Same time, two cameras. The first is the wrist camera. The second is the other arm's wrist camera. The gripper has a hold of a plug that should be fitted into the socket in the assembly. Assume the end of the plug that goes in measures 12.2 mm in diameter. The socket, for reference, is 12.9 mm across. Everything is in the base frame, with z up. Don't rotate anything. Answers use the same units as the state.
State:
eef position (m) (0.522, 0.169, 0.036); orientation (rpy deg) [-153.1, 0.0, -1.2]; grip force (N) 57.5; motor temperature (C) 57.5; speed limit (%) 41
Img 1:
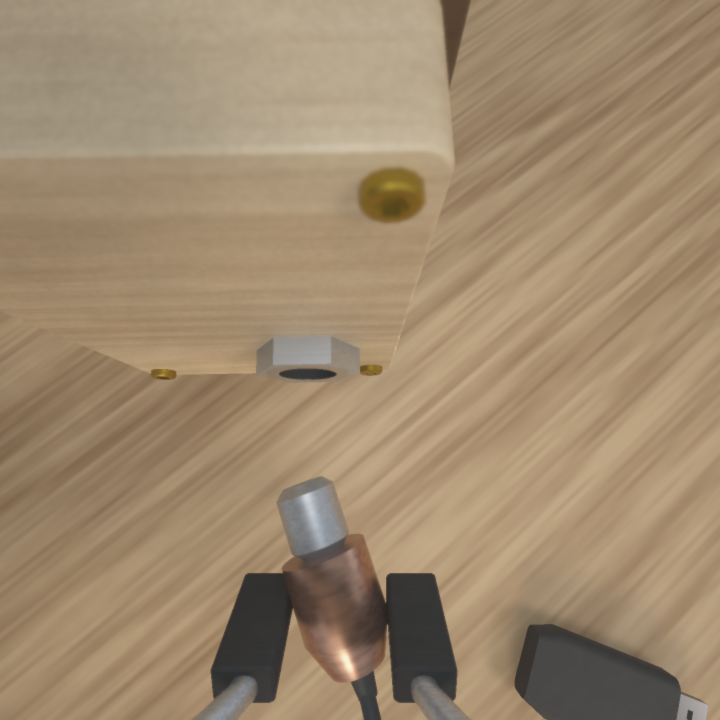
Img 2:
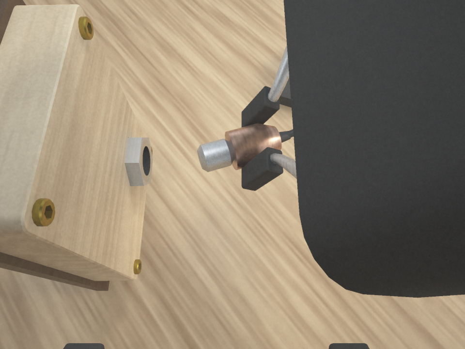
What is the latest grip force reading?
57.5 N
